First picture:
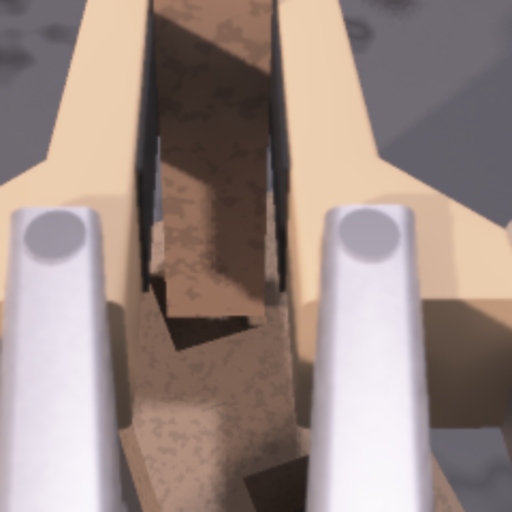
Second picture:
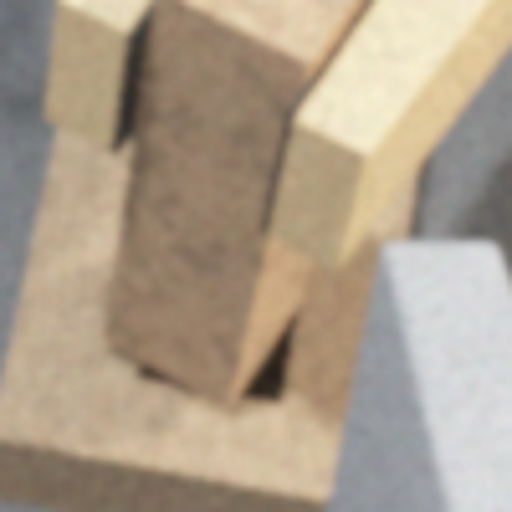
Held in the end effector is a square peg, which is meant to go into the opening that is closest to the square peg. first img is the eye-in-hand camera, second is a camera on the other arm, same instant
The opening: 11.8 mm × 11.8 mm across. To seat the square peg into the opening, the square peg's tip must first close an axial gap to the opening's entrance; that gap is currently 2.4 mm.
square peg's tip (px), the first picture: [215, 276]
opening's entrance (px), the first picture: [206, 298]
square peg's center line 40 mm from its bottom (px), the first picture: [213, 20]
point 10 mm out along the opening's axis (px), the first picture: [207, 242]
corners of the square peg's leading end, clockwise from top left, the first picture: [170, 239], [260, 238], [264, 316], [167, 316]
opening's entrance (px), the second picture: [219, 329]
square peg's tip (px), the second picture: [201, 321]
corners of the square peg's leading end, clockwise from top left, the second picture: [174, 236], [300, 302], [229, 409], [102, 339]
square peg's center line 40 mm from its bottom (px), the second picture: [258, 40]
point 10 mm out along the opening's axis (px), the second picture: [229, 266]
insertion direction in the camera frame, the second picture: [0.09, 0.52, 0.85]
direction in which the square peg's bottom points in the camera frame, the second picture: [0.06, 0.52, 0.85]
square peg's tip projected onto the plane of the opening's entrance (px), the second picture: [199, 335]
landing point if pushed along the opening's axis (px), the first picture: [215, 289]
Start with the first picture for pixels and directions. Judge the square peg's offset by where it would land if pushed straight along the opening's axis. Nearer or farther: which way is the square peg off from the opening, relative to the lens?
Farther
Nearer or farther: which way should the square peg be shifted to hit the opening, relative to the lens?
Nearer
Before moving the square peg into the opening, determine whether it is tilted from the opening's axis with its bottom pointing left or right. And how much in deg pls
right, 2°
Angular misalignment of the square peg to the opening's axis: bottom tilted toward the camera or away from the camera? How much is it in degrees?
away, 1°
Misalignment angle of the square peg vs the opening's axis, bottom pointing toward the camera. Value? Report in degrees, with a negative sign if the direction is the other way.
-1
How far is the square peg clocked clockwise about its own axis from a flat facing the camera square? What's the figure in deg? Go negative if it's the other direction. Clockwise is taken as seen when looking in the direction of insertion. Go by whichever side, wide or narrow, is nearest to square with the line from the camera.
0
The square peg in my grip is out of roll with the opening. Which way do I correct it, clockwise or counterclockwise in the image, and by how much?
Counterclockwise, by 20°.
